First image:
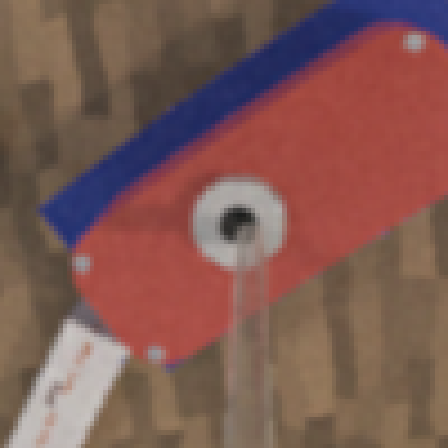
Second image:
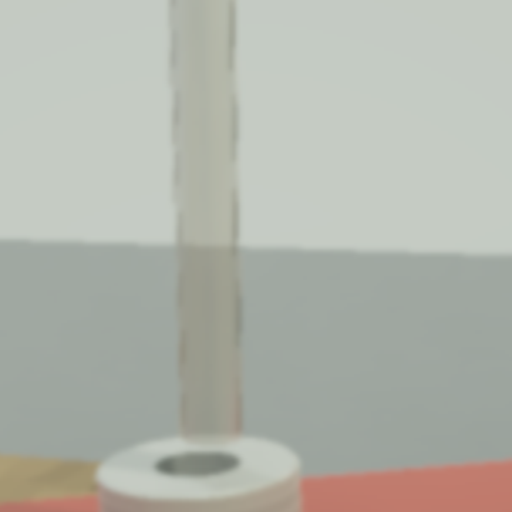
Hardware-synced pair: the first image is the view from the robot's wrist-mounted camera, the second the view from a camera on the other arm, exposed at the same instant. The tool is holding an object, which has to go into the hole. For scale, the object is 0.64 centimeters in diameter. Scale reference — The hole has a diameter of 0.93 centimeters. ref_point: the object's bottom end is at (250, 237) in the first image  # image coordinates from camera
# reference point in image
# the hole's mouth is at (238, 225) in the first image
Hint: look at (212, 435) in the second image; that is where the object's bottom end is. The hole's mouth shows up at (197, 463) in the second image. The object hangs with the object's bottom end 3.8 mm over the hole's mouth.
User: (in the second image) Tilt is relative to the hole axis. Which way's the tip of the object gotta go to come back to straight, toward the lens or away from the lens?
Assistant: Toward
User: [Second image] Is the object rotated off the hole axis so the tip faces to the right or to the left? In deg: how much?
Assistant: 2° left
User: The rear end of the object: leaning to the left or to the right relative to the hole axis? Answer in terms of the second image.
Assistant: right
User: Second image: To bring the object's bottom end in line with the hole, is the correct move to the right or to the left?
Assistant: left
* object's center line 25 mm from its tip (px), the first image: (250, 270)
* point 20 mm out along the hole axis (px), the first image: (231, 248)
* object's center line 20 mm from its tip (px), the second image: (207, 247)
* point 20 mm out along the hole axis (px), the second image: (185, 277)
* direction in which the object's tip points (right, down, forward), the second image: [0.02, 0.93, 0.36]
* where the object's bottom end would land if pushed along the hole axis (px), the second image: (214, 471)
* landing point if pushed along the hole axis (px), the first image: (251, 233)
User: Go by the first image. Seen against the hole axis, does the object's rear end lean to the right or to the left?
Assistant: right
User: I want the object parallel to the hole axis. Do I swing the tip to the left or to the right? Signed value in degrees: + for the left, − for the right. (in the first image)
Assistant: -4
